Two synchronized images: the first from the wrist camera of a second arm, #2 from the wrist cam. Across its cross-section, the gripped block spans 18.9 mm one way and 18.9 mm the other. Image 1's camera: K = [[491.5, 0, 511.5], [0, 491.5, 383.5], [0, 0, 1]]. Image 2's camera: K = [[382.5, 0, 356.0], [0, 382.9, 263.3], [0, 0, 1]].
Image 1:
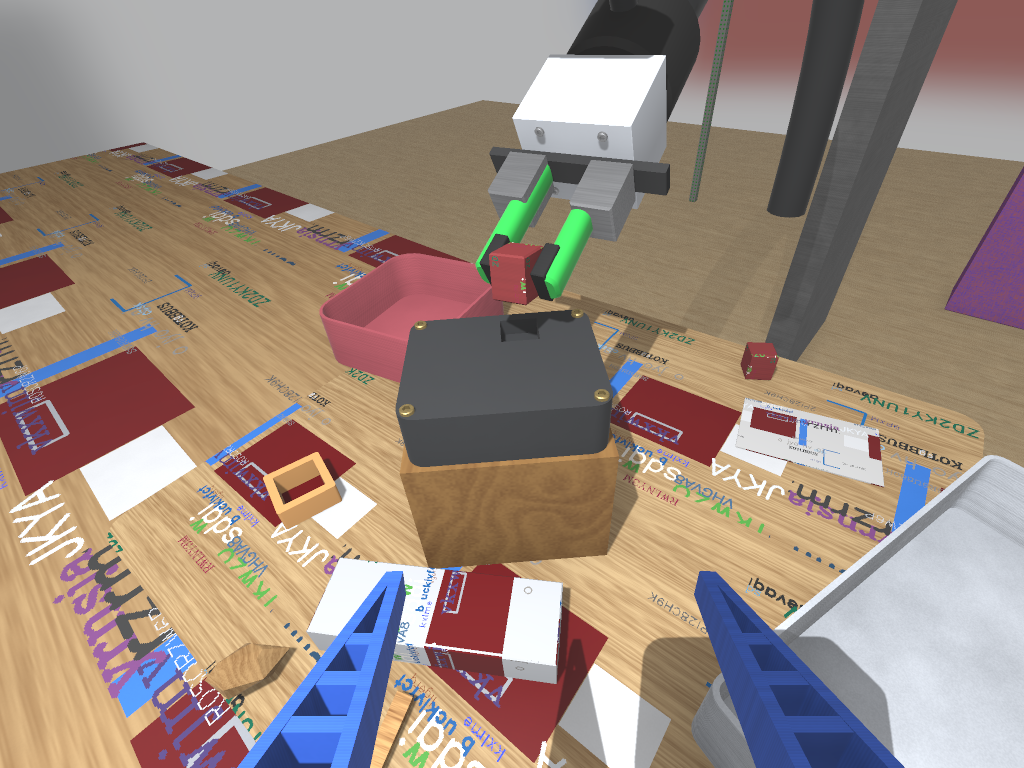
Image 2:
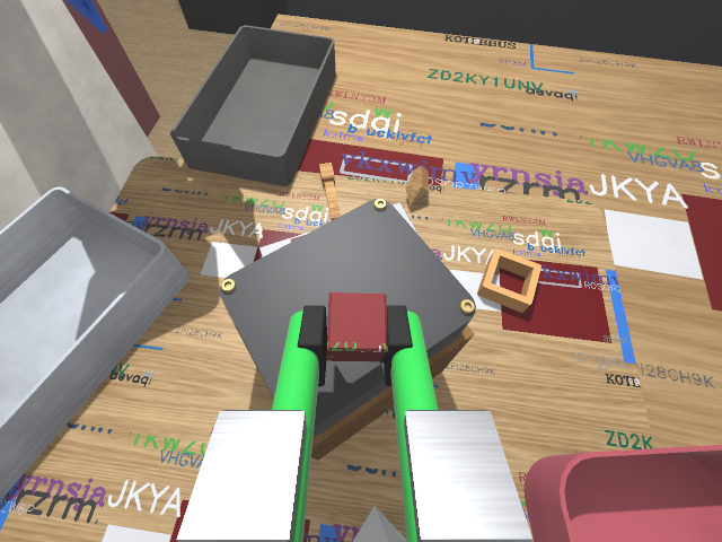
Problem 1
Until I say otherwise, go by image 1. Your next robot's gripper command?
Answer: Swing the gripped block's back end 8° closer to the camera, pivoting on its leading end. Turn it 33° counterclockwise, as seen from its back end. Shift the gripped block 0.9 mm left and 1.0 mm farther from the camera. Then guide it straight in.
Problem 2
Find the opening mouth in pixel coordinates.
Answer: (519, 329)
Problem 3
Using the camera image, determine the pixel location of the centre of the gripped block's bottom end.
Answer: (519, 296)
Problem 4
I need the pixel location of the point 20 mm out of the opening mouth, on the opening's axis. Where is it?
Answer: (517, 295)
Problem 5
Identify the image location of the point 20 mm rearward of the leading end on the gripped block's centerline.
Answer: (516, 256)
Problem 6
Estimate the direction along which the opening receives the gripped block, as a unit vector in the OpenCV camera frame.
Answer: [0.06, 0.77, 0.64]
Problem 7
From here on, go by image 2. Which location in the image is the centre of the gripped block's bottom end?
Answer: (352, 335)
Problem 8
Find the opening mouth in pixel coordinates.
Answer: (355, 351)
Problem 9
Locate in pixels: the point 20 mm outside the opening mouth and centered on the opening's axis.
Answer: (356, 337)
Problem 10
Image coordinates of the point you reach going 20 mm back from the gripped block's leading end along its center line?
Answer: (357, 323)
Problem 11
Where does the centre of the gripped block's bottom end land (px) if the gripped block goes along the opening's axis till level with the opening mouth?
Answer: (352, 350)
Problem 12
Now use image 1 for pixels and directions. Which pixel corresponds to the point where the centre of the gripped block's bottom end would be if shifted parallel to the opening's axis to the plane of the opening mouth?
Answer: (521, 330)
